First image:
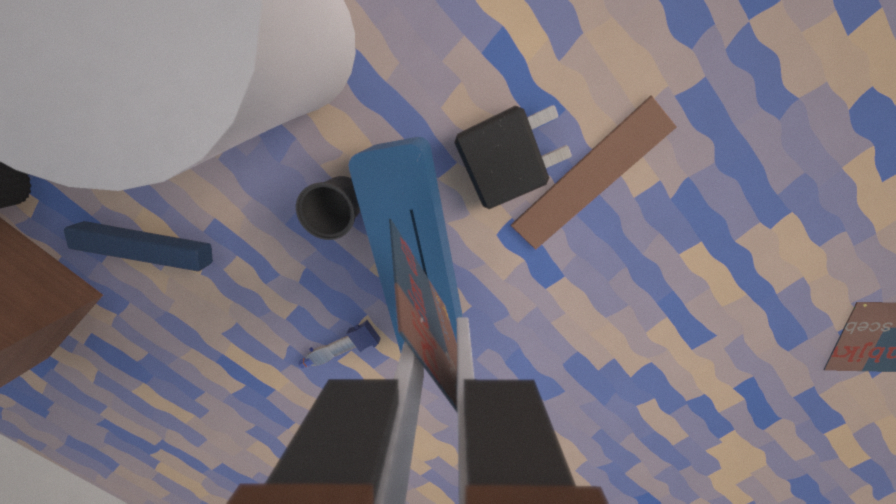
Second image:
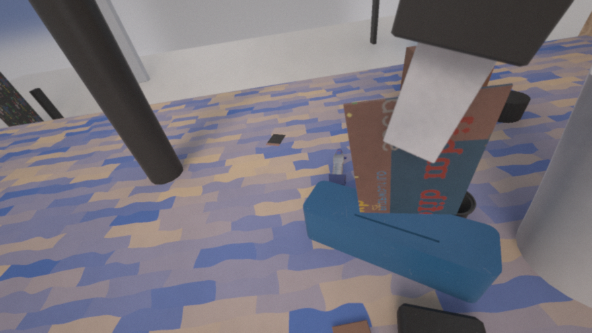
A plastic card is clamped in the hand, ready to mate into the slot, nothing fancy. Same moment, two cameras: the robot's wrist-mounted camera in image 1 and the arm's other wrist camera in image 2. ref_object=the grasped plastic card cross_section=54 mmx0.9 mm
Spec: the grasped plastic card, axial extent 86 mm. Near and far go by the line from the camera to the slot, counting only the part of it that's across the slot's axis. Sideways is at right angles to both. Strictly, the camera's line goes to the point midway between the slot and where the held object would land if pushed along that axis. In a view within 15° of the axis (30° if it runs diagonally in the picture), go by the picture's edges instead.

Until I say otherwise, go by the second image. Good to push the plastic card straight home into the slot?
No. Tilt the plastic card's tail end 3.3° right and 12.3° away from the camera, pivoting on its tip. Roll it 16.8° clockwise, as seen from its tail end. Shift the plastic card 4.7 mm left and 1.7 mm away from the camera. Then push it straight in.
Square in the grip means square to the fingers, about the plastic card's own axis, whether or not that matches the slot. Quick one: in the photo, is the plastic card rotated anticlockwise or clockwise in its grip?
It's rotated anticlockwise in its grip.
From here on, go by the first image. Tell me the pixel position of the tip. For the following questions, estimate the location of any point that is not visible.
(418, 264)
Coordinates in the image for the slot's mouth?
(422, 258)
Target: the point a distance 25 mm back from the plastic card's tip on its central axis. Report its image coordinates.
(424, 290)
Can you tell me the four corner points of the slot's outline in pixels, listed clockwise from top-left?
(409, 210), (412, 210), (433, 301), (430, 301)
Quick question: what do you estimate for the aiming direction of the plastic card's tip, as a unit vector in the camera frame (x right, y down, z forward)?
[-0.17, -0.39, 0.90]
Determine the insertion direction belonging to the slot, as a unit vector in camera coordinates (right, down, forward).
[0.05, -0.39, 0.92]
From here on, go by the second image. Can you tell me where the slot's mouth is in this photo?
(393, 227)
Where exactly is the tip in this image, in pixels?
(405, 213)
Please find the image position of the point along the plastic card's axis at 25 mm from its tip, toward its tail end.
(408, 190)
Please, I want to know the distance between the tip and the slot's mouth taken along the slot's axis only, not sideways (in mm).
19.0
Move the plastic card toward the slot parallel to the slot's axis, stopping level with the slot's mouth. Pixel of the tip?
(400, 231)
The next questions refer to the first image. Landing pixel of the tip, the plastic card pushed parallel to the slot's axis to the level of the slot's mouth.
(423, 249)
